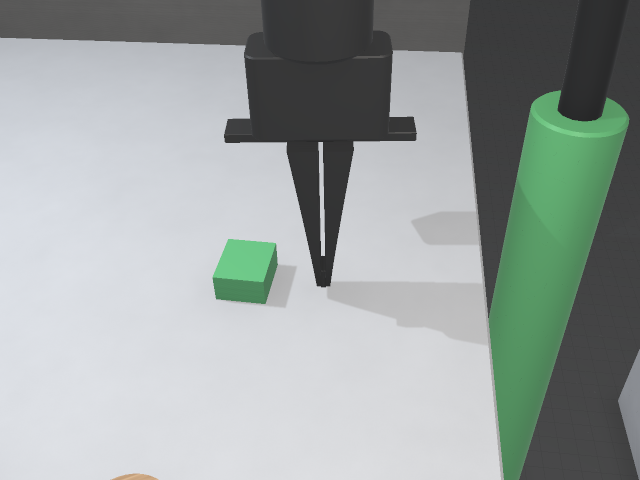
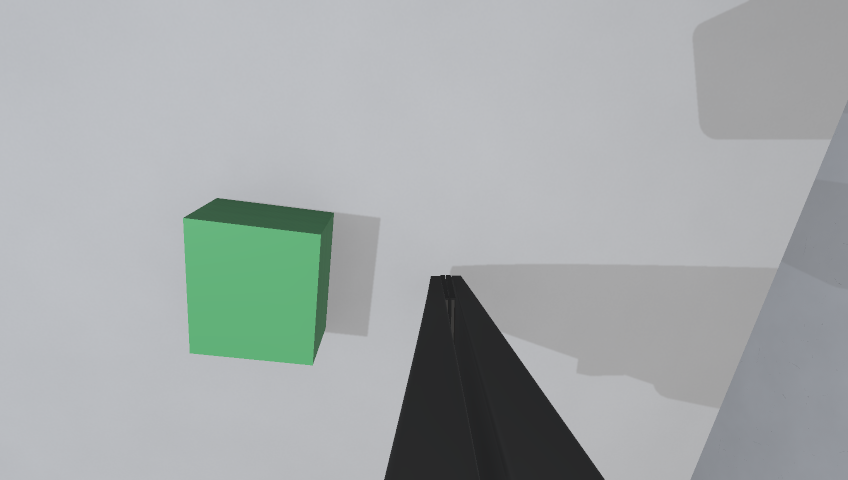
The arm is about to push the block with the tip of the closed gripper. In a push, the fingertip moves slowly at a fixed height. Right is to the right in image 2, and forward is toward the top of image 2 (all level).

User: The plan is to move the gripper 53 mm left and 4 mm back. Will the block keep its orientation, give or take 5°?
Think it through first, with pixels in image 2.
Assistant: The push goes from [445, 297] to [280, 311].
In image 2, it goes mostly left.
The center of mass is at [264, 280].
The push's line passes below the center of mass.
Pushing left, below the center of mass, turns it clockwise.
Answer: No
